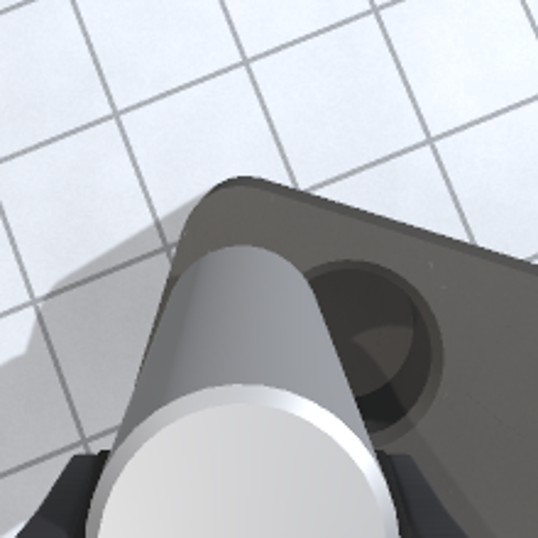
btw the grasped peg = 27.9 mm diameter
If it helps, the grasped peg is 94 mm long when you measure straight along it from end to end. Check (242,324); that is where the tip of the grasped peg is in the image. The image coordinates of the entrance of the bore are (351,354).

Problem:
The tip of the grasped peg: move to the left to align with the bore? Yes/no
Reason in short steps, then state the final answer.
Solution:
Tip at (242,324), bore at (351,354)
Gap along the axis ≈ 8.0 mm
Pushed straight in, it lands at (243,315)
Its miss has a component of 107.2 px to the left
Scale that way ≈ 5.37 px/mm
Offset = 107.2 / 5.37 = 20.0 mm
Final answer: No
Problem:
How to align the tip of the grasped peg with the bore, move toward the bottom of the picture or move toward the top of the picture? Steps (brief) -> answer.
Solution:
Tip at (242,324), bore at (351,354)
Gap along the axis ≈ 8.0 mm
Pushed straight in, it lands at (243,315)
Its miss has a component of 38.2 px toward the top of the picture
Scale that way ≈ 5.56 px/mm
Offset = 38.2 / 5.56 = 6.9 mm
Final answer: Down
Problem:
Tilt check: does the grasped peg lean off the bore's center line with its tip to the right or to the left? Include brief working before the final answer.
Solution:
Tip at (242,324)
50 mm back along its center line: (242,406)
If it were straight, that would be at (228,405)
The difference has a component of 13.4 px to the right
At about 7.66 px/mm, that's 13.4 / 7.66 = 1.7 mm
Its back end leans asin(1.7 / 50) = 2° that way, so its tip points to the left
Final answer: Left
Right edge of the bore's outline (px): (432,355)
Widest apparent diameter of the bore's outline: 170 px
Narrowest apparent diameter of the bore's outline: 162 px
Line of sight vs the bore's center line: 14 degrees
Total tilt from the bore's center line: 2 degrees
